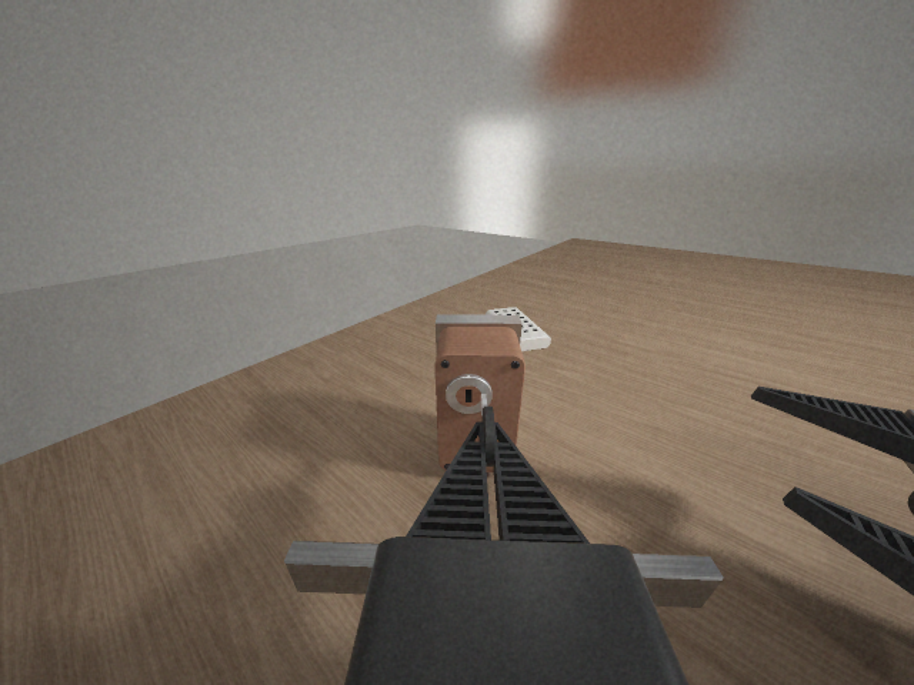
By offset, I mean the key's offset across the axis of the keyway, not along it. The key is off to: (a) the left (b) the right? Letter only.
b
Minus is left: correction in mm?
-7.5 mm
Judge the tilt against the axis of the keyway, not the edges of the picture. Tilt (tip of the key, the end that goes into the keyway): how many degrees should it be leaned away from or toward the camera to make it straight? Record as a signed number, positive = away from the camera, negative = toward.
-9.9°
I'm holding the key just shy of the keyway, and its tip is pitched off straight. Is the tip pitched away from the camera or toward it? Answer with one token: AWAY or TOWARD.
AWAY
